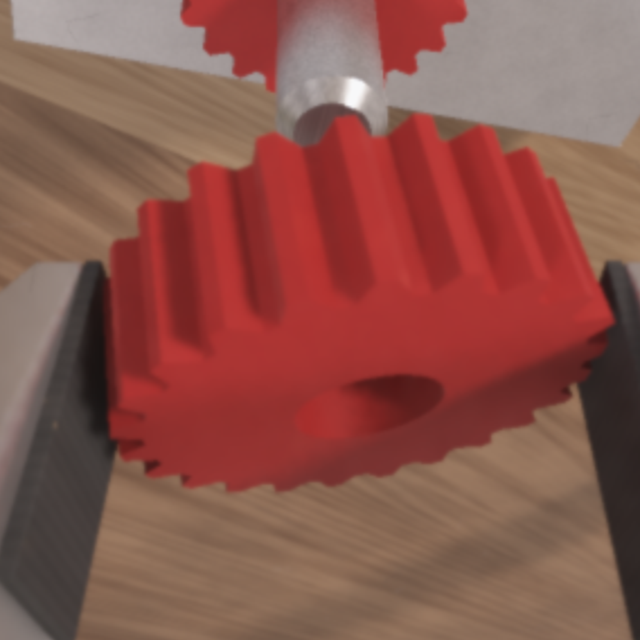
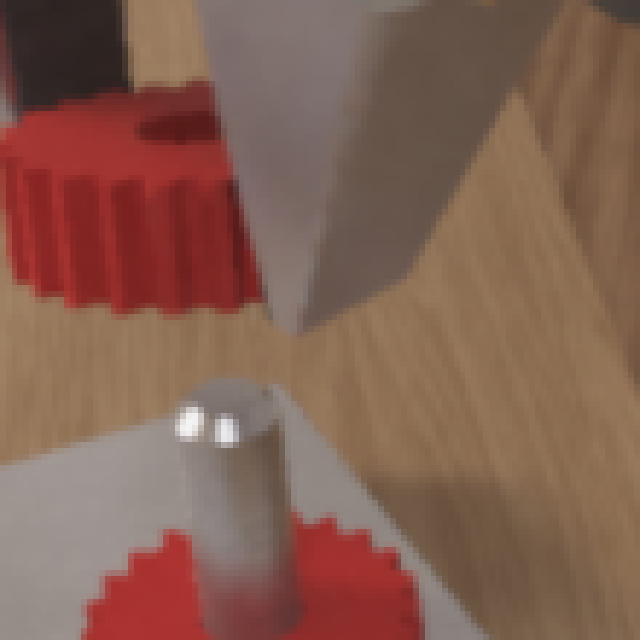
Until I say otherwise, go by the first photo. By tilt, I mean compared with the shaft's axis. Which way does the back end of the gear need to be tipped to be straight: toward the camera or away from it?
The back end needs to be tipped toward the camera.
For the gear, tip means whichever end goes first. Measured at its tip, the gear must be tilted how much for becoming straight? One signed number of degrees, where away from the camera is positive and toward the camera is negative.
+8.0°
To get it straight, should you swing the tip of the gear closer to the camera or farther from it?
farther
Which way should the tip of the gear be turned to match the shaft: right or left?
Right
